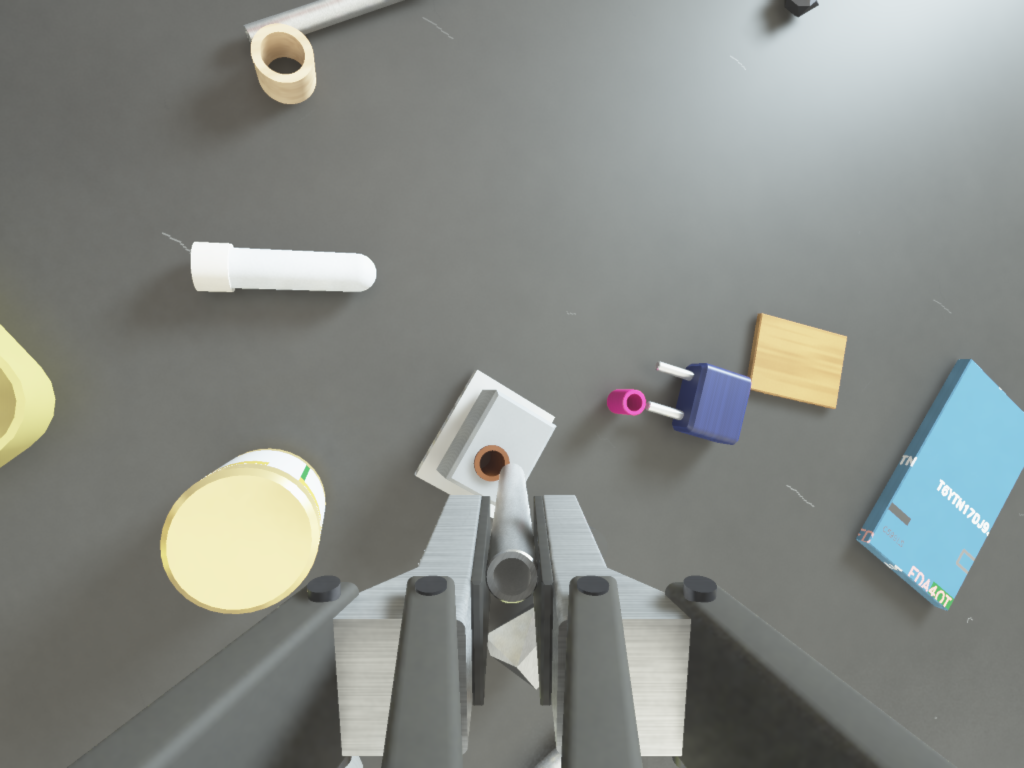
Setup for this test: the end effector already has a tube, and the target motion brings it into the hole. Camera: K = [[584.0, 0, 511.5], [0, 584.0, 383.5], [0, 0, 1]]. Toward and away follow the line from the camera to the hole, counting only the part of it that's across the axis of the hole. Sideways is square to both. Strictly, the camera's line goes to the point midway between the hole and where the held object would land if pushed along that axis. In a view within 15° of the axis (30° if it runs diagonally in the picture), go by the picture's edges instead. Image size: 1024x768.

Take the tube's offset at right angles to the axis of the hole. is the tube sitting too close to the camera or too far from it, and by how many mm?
too far from the camera, 6 mm

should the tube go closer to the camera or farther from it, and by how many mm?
closer to the camera, 6 mm

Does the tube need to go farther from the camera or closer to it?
Closer to the camera, by 6 mm.

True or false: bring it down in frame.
False

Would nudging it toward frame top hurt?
No

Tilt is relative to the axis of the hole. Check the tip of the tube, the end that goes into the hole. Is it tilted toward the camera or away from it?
Away from it

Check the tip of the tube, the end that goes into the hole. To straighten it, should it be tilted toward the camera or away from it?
Toward the camera

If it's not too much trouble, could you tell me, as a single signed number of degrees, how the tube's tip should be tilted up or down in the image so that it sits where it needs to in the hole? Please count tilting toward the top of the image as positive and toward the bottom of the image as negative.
-7°

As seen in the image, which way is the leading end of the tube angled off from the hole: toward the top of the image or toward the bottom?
top

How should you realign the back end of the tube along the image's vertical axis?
Tilt it up
